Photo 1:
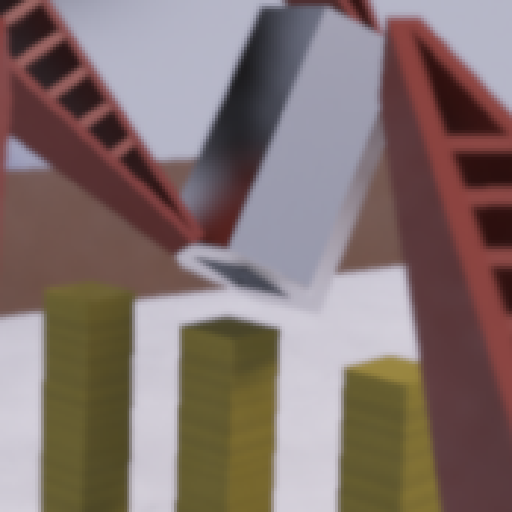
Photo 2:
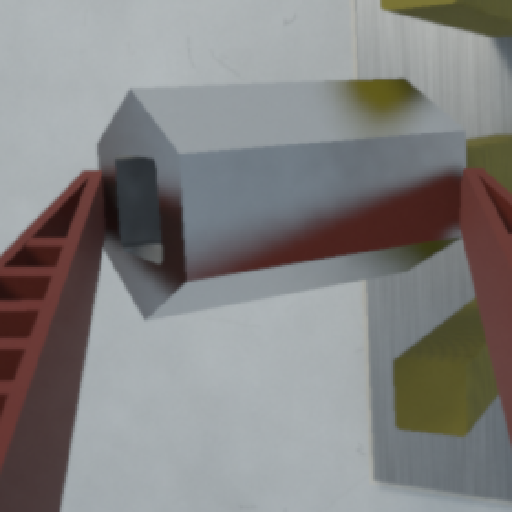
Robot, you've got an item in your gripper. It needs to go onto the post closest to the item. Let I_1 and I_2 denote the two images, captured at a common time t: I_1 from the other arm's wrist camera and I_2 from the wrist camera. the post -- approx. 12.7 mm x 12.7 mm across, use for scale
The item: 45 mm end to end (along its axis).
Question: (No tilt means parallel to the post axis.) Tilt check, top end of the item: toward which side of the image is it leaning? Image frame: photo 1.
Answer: Right
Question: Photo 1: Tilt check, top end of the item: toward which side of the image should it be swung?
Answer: Left
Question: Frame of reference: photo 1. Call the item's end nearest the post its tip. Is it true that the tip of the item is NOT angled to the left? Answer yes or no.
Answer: no
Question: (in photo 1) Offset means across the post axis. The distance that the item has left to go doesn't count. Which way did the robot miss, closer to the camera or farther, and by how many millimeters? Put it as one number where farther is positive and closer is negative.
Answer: -2.0 mm
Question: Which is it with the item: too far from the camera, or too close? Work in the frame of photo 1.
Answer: Too close to the camera, 2.0 mm.
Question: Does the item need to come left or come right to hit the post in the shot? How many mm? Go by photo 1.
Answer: Left, 1.7 mm
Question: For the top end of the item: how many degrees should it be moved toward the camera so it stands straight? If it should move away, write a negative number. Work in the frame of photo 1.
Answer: +24°
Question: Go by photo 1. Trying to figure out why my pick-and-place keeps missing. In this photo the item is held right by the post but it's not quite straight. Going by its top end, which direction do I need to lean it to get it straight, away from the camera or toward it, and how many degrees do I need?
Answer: Toward the camera, 24°
